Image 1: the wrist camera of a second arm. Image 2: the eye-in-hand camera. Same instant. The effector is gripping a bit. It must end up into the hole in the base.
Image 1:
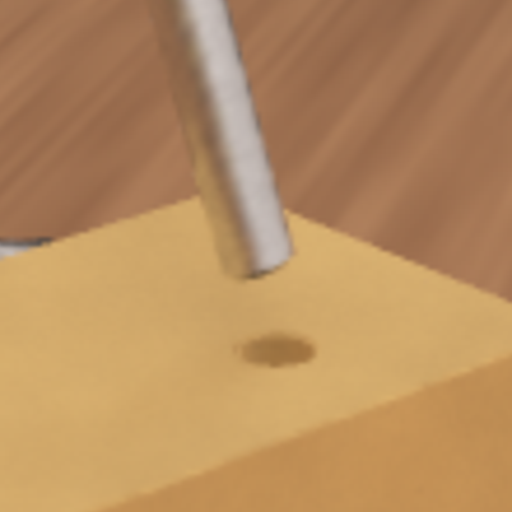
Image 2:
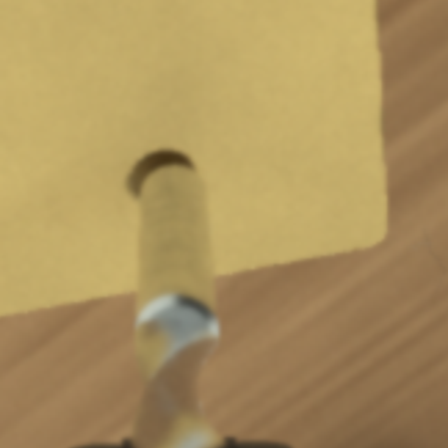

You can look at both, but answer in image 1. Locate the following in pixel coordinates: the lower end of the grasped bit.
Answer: [260, 270]
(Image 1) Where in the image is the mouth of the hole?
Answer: [276, 348]
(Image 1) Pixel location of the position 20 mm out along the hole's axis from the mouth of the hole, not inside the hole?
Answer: [276, 132]
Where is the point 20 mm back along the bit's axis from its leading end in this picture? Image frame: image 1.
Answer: [199, 49]
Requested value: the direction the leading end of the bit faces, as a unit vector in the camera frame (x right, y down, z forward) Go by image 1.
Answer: [0.28, 0.88, 0.39]
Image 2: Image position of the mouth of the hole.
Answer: [163, 179]
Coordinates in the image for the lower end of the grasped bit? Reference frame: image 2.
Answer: [174, 195]
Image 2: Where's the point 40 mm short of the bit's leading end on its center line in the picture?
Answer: [177, 377]
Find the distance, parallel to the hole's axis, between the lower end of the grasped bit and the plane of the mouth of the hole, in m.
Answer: 0.0066 m
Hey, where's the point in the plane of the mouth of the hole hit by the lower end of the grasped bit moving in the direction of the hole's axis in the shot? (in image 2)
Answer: [164, 158]
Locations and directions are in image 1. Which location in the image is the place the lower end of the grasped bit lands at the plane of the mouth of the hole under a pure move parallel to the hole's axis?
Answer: [260, 338]
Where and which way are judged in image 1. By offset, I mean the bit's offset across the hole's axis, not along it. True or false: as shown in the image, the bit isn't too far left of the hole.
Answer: False
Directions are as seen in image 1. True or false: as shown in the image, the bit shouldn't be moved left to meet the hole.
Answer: True
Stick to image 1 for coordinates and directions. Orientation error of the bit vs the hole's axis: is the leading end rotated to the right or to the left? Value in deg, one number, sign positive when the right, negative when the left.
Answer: 15
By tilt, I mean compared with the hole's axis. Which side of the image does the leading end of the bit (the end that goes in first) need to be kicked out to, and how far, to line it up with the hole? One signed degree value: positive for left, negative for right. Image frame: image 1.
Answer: 15°
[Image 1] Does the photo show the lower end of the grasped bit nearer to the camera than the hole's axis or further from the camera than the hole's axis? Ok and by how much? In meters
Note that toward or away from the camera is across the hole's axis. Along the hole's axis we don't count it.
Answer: Further, 0.0023 m
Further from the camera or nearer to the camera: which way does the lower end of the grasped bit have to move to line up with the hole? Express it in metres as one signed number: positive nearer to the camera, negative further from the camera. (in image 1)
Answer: 0.0023
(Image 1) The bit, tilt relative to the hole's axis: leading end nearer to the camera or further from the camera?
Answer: Nearer
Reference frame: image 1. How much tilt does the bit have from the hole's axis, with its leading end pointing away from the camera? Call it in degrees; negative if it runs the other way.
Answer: -8
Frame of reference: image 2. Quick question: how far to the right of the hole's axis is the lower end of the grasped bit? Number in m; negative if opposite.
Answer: 0.0007
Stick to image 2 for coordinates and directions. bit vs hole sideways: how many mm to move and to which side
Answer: 0.7 mm, left
